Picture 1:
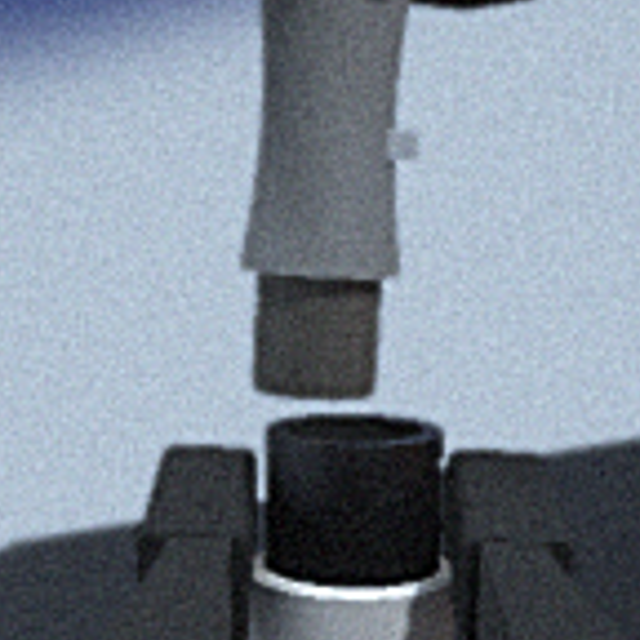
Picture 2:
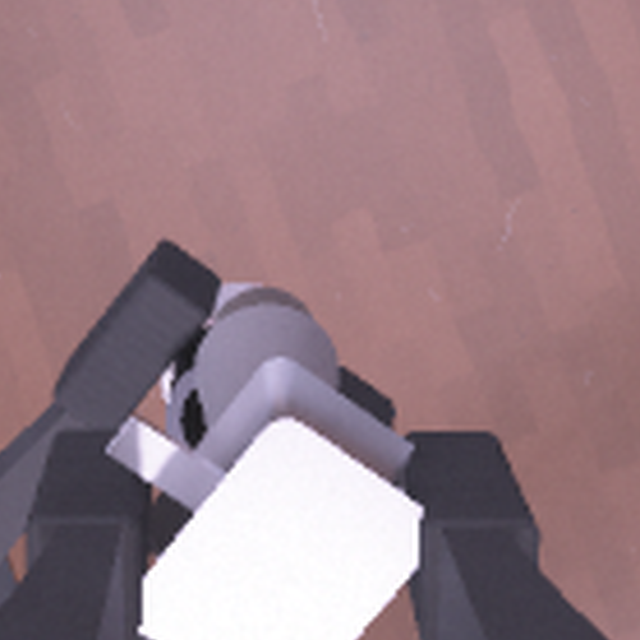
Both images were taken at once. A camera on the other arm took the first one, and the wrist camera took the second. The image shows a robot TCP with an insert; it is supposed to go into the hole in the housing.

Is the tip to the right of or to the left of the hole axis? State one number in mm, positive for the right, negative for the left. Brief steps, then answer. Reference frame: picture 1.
Tip at (313, 392), hole at (354, 428)
Gap along the axis ≈ 1.5 mm
Pushed straight in, it lands at (313, 406)
Its miss has a component of 41.6 px to the left
Scale that way ≈ 10.08 px/mm
Offset = 41.6 / 10.08 = 4.1 mm
Answer: -4.1
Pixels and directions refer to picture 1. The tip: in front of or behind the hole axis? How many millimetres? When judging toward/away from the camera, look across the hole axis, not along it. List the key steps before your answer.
Picture 1: tip at (313, 392), hole at (354, 428)
Picture 2: tip at (264, 336), hole at (233, 421)
Let g be the gap along the axis, d the offset away from picture 1's camera, and s the offset to the right in picture 1
s ≈ -4.1 mm
In picture 1 it looks 3.7 mm out along the axis: 0.98 g + 0.19 d = 3.7
In picture 2 it looks -10.6 mm out along the axis: 0.39 g - 0.78 d + 0.49 s = -10.6
Solving: g = 1.5 mm, d = 11.8 mm
Answer: 11.8 mm behind
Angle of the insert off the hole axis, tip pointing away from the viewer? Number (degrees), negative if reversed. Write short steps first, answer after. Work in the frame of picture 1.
If it were straight, the insert would be seen about 81° from end-on
It's seen about 82° from end-on
Its back end leans 82 - 81 = 1° away from the viewer, so its tip points toward the viewer
Answer: -1
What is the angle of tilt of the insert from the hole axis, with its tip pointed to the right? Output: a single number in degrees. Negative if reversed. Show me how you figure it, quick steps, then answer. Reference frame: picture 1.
Tip at (313, 392)
30 mm back along its center line: (329, 96)
If it were straight, that would be at (318, 95)
The difference has a component of 11.0 px to the right
At about 10.0 px/mm, that's 11.0 / 10.0 = 1.1 mm
Its back end leans asin(1.1 / 30) = 2° that way, so its tip points to the left
Answer: -2
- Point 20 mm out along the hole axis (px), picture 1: (358, 218)
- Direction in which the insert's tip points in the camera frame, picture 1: [-0.05, 0.99, 0.13]
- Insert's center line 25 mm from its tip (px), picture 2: (269, 415)
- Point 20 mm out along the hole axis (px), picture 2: (226, 489)
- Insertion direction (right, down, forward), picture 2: [0.06, -0.34, 0.94]
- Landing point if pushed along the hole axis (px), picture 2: (264, 331)
